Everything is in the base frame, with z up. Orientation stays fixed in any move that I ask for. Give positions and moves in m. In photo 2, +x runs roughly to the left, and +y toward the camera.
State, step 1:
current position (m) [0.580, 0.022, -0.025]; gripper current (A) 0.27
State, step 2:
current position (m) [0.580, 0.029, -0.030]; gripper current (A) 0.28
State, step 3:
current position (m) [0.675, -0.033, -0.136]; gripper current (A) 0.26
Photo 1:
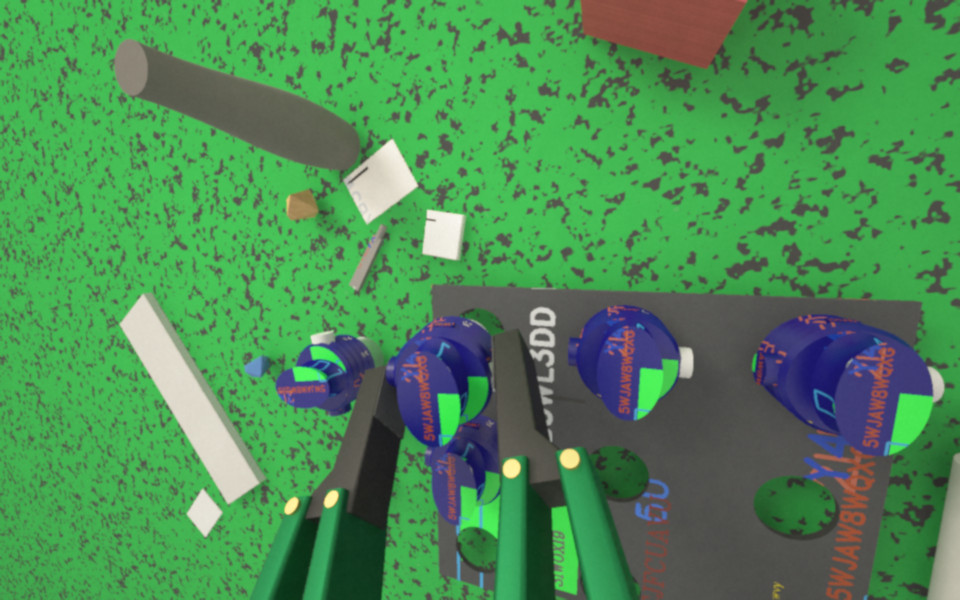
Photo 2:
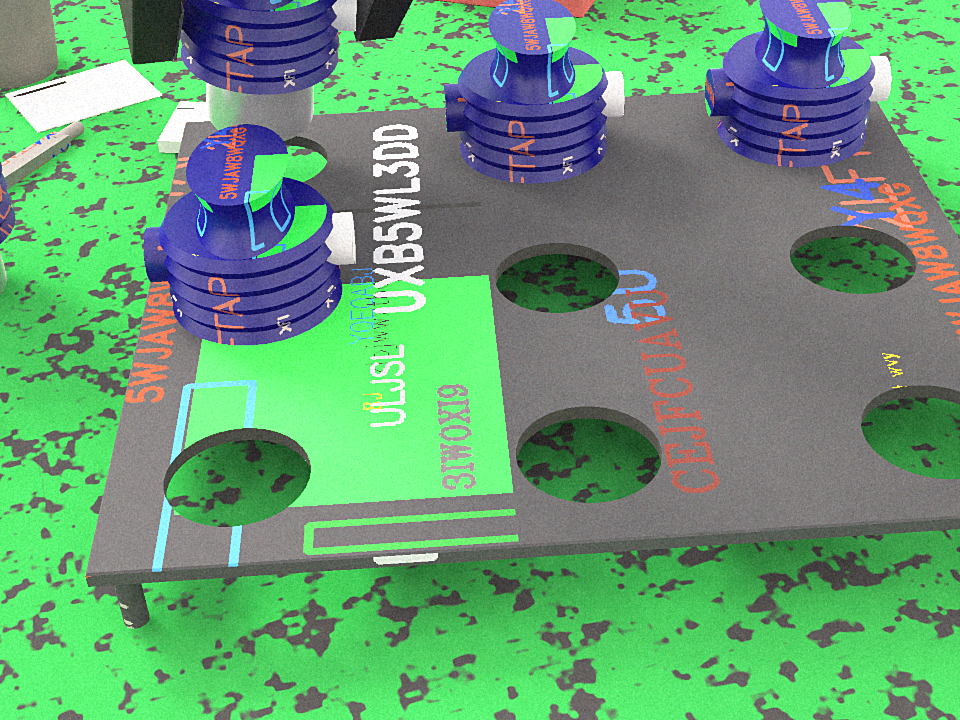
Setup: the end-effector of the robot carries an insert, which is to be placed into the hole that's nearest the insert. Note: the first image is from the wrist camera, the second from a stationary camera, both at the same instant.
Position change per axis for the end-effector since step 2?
[0.095, -0.062, -0.106]
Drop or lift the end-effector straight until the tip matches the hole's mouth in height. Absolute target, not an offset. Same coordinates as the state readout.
[0.675, -0.033, -0.150]
